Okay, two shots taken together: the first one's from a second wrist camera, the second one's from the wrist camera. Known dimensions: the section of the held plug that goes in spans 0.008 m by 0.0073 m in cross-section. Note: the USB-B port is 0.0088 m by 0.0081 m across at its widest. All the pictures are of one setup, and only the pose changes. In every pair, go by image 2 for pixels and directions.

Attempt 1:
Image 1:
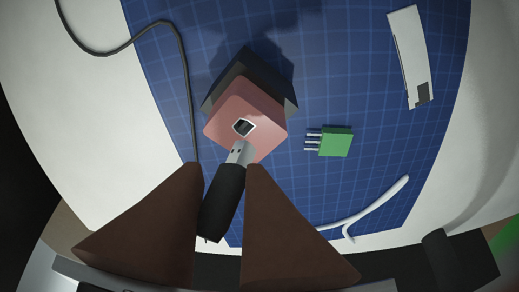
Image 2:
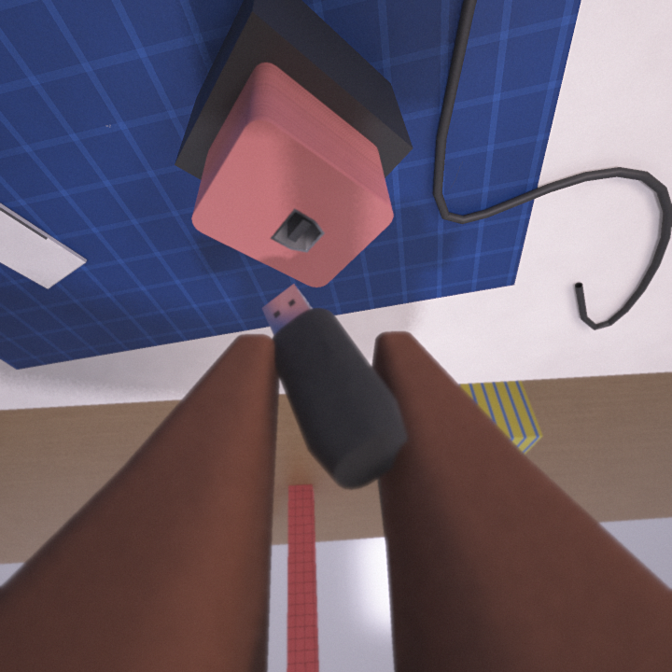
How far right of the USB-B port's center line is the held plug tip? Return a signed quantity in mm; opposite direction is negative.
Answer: -2.4

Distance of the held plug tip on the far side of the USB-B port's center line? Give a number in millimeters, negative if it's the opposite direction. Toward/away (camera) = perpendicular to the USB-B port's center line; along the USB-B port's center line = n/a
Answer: +3.8

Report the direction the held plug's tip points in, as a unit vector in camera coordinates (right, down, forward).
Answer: [-0.34, -0.51, 0.79]

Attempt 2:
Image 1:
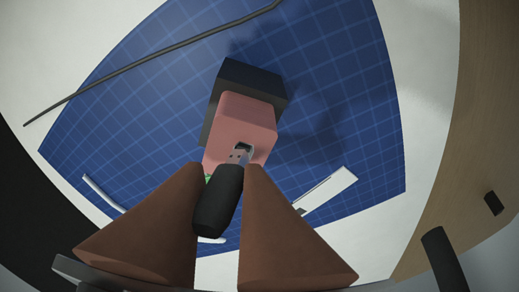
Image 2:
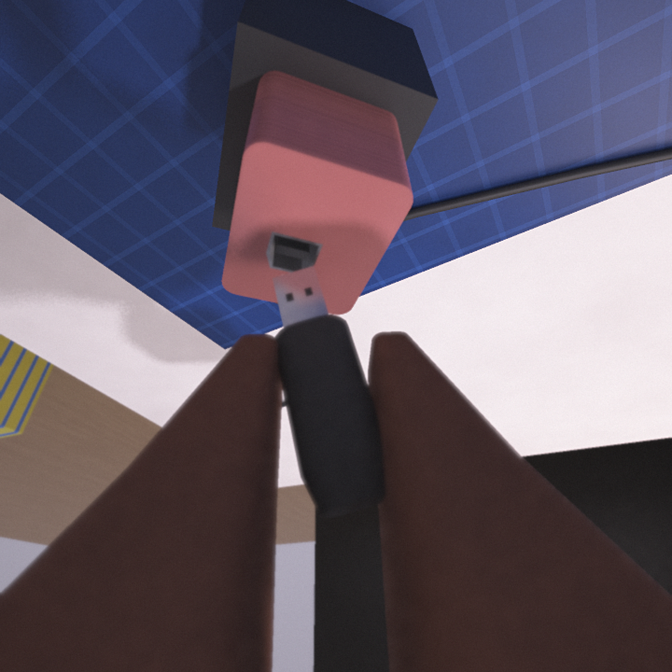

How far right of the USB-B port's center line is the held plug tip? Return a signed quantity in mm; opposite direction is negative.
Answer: +1.3

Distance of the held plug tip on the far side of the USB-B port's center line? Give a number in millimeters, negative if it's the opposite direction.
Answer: +1.6

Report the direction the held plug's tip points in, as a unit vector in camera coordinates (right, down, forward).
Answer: [-0.25, -0.82, 0.52]
